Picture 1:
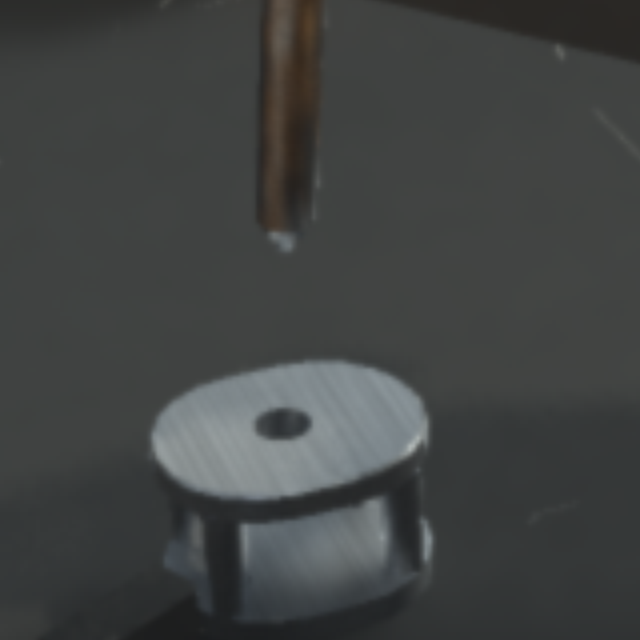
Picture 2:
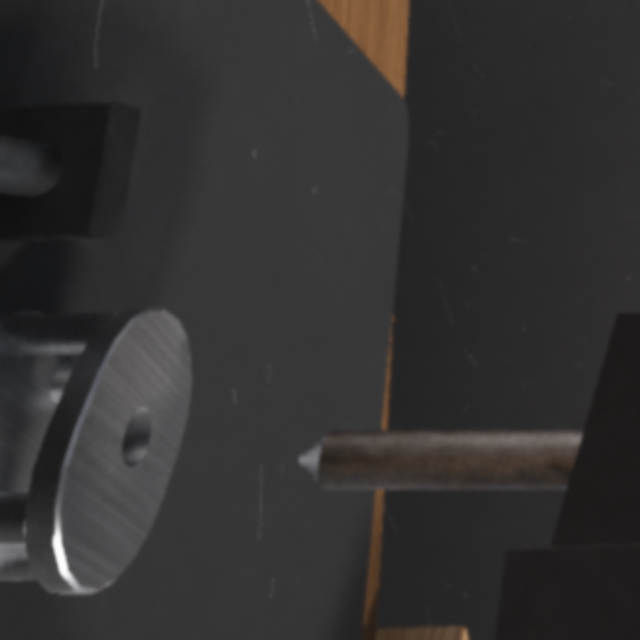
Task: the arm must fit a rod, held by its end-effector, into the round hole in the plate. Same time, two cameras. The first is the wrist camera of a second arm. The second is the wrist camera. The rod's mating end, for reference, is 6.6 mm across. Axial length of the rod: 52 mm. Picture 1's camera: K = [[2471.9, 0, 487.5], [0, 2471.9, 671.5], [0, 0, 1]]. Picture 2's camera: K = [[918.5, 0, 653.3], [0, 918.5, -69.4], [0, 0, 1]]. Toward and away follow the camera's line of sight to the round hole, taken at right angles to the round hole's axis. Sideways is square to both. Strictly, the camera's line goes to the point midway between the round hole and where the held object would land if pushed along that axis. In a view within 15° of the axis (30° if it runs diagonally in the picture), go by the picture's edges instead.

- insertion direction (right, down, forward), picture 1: [0.02, 0.78, 0.62]
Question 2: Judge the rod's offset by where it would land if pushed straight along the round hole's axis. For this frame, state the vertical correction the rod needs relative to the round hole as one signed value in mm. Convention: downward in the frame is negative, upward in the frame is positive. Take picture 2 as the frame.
+3.1 mm
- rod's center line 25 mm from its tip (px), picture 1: [292, 45]
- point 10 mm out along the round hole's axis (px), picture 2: [214, 434]
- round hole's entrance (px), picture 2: [137, 437]
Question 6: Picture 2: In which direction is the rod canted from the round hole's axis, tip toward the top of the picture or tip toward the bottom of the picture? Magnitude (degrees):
up, 1 deg
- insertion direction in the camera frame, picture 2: [-1.00, 0.03, 0.00]
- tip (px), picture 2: [302, 459]
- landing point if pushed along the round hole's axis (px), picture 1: [296, 409]
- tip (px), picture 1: [283, 246]
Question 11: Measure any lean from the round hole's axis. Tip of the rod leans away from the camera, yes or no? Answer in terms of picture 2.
Yes
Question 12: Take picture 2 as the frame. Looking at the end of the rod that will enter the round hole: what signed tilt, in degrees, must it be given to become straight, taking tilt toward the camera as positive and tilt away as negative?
9°
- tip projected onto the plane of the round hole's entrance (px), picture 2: [136, 464]
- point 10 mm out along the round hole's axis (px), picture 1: [276, 349]
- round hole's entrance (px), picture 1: [282, 424]
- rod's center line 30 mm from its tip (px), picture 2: [527, 458]
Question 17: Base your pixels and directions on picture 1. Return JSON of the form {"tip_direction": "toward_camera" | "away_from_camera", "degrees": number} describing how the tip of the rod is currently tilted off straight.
{"tip_direction": "away_from_camera", "degrees": 6}
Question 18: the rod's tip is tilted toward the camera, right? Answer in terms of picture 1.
no
